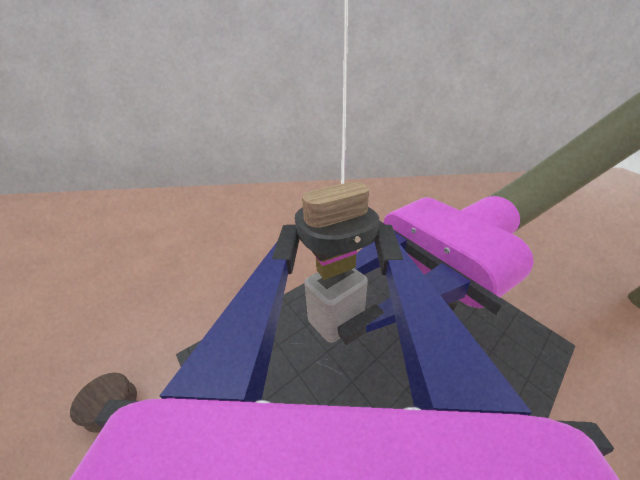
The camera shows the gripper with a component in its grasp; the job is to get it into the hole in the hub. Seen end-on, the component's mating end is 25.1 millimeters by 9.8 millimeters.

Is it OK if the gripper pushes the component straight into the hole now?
No. Roll the component 11° anticlockwise, as seen from its rear end. Then slide it straight in.
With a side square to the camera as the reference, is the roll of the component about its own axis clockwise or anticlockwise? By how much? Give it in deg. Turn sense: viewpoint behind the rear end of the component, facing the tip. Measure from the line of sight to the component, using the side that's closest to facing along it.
Anticlockwise, 30°
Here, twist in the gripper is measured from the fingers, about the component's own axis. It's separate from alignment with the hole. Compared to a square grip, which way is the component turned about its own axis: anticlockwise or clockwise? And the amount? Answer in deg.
Anticlockwise, 30°
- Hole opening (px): [336, 276]
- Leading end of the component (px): [336, 269]
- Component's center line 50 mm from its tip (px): [336, 203]
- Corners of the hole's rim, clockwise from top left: [316, 280], [344, 264], [355, 272], [326, 289]
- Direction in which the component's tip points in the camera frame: [0.04, 0.82, 0.57]
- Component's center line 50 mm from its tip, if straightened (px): [336, 203]
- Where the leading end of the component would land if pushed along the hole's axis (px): [336, 276]
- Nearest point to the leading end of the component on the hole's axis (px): [336, 269]
